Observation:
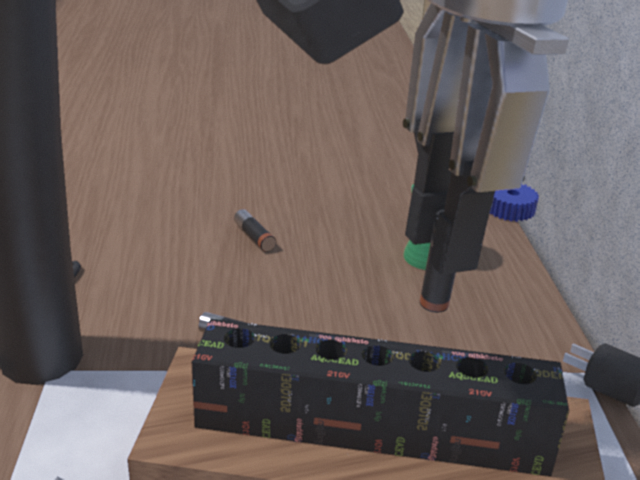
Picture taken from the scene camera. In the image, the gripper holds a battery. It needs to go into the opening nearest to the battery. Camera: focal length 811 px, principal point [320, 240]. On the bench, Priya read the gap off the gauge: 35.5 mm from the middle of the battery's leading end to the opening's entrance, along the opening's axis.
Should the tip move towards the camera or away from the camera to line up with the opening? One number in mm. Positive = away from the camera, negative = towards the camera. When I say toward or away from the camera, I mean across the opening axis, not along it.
-0.3
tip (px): [434, 304]
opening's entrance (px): [424, 361]
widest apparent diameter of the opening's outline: 33 px
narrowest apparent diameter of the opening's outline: 20 px
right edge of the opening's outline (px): [440, 364]
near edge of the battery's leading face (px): [432, 313]
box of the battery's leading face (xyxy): [419, 295, 448, 313]
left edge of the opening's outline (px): [408, 358]
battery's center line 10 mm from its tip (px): [437, 287]
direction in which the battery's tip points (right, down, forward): [-0.08, 0.83, 0.55]
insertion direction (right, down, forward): [-0.05, 0.85, 0.52]
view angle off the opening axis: 51°
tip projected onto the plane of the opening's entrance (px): [425, 361]
